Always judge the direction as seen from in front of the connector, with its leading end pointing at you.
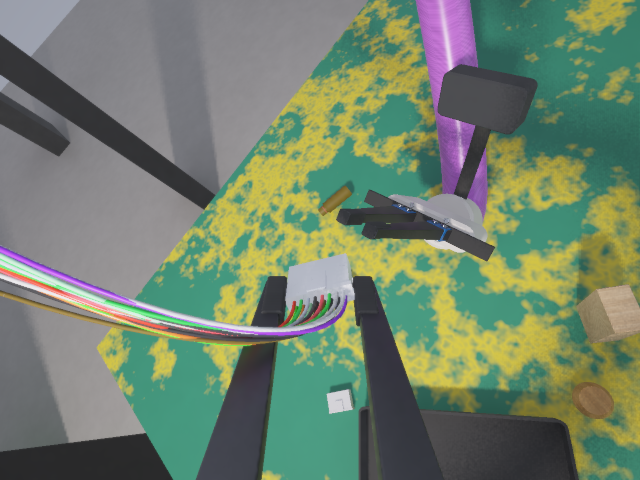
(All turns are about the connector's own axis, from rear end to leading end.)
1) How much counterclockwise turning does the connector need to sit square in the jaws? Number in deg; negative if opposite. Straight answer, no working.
17
